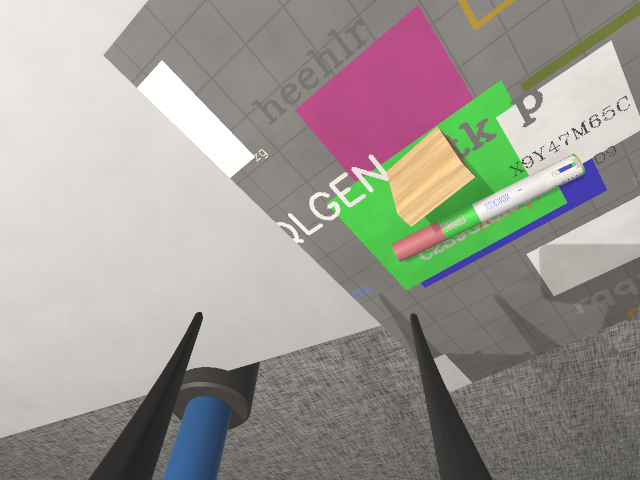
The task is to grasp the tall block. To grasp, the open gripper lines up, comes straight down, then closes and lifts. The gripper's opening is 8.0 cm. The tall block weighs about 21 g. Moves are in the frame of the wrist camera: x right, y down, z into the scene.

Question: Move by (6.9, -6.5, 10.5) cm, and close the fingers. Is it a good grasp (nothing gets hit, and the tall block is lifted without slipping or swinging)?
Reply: Yes

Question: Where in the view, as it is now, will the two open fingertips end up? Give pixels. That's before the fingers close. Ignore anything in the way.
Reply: (356, 185) and (480, 184)

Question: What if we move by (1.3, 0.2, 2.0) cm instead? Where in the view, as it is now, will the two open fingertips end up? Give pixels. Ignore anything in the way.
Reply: (244, 311) and (429, 313)

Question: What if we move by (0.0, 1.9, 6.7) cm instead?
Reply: (238, 326) and (382, 328)

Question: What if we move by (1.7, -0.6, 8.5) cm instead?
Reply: (273, 277) and (406, 278)

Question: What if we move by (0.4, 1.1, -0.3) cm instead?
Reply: (211, 344) and (423, 346)
